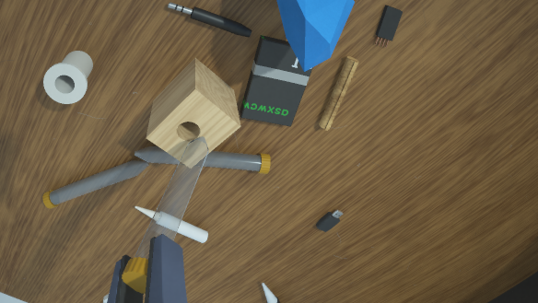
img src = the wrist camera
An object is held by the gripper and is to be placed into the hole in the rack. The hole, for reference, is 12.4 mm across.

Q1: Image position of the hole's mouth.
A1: (188, 131)
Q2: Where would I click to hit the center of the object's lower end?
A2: (202, 138)
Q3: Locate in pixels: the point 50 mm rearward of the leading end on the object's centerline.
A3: (175, 200)
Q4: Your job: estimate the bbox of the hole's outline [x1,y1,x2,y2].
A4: [176, 122, 199, 141]
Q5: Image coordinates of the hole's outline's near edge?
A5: (188, 122)
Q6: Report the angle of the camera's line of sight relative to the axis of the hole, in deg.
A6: 33°
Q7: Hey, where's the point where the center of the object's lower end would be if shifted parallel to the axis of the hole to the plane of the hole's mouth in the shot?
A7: (202, 136)
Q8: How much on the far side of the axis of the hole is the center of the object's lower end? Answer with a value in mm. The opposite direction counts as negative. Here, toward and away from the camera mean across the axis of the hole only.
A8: 3
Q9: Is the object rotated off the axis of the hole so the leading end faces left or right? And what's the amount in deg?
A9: right, 15°
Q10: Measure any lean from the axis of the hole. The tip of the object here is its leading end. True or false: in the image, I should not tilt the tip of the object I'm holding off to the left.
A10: False
